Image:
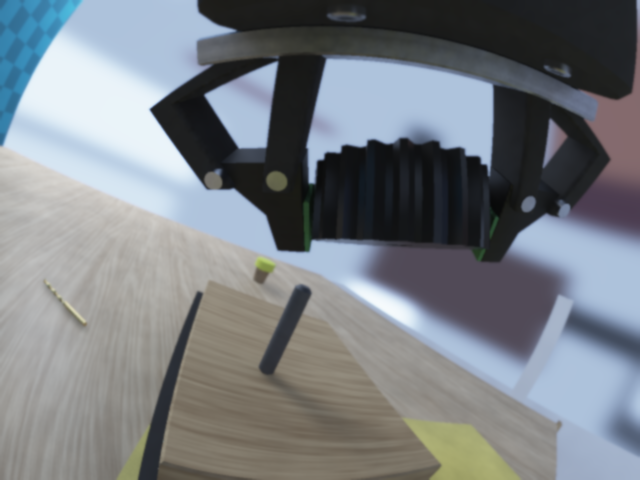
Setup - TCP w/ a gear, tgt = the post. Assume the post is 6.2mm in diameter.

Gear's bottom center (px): [400, 245]
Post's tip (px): [305, 286]
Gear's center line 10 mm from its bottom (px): [401, 208]
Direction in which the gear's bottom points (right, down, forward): [-0.06, 1.00, -0.03]
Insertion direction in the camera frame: [-0.42, 0.91, 0.02]
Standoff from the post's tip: 24.3 mm
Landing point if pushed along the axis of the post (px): [361, 325]
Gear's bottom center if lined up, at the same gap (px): [336, 220]
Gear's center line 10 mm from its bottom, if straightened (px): [414, 212]
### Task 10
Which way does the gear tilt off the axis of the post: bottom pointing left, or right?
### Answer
Right
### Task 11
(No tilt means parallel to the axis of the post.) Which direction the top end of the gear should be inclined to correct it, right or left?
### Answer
It should be inclined to the right.
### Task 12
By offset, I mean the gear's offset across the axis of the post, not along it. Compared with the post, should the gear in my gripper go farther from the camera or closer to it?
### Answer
It should go farther from the camera.
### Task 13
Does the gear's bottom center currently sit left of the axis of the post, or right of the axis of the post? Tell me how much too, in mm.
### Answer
20.4 mm right
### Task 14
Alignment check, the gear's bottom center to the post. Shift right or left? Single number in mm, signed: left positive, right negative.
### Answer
20.4
